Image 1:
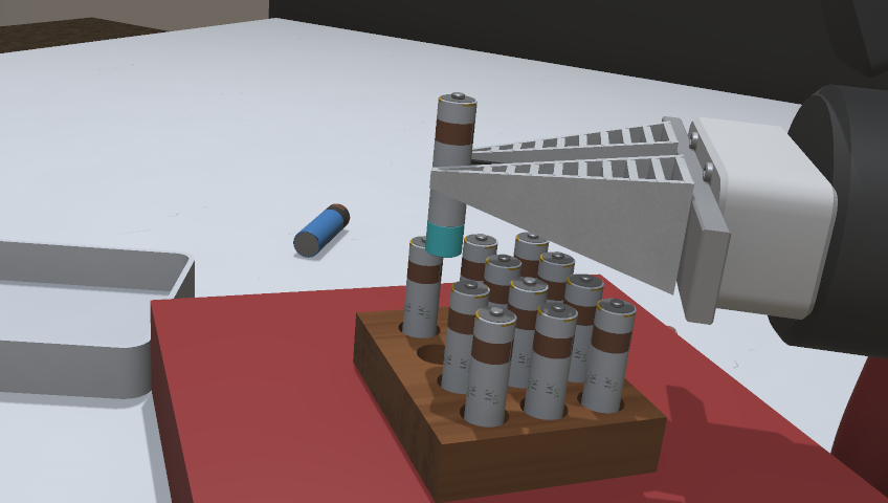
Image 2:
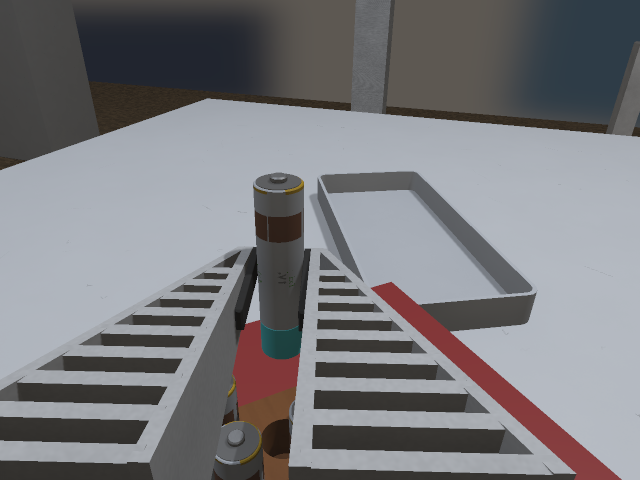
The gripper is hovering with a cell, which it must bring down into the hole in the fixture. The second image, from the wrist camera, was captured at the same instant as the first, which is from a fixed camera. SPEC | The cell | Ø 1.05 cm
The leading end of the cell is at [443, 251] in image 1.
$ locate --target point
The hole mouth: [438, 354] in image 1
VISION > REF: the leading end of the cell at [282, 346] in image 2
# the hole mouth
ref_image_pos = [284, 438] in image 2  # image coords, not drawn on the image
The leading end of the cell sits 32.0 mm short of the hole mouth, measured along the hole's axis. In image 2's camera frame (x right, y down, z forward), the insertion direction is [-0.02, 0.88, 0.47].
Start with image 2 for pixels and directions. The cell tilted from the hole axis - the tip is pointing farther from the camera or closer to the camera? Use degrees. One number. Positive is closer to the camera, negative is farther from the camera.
0
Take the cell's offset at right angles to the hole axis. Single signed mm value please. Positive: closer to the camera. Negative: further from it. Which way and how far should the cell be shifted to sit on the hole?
2
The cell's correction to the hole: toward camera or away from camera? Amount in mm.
Toward camera, 2 mm.
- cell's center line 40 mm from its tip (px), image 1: [456, 112]
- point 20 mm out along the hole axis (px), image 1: [445, 291]
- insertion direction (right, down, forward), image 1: [-0.09, 0.93, 0.35]
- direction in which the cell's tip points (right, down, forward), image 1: [-0.09, 0.93, 0.35]
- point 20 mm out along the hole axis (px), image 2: [282, 386]
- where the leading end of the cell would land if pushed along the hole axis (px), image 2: [285, 433]
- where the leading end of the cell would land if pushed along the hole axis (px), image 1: [433, 353]
